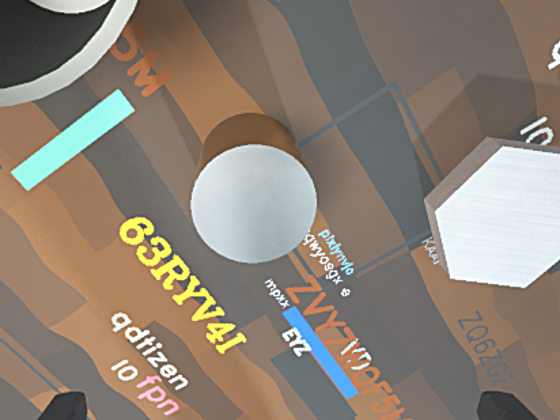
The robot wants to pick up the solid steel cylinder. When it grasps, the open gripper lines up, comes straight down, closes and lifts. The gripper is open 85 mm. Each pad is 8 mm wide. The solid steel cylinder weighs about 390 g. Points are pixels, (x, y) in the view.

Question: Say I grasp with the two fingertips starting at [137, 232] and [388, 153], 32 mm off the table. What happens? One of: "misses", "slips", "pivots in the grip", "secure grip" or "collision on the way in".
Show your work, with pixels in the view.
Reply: Way in: clear.
The fingers overlap it by 12 mm from their tips.
Width at the pads: 37 mm
Once gripped, the pads press on it head-on.
Weight: about 390 g
Center of mass: [251, 183], 1 mm horizontally from the middle of where it's gripped
The pads can hold that.
Answer: secure grip
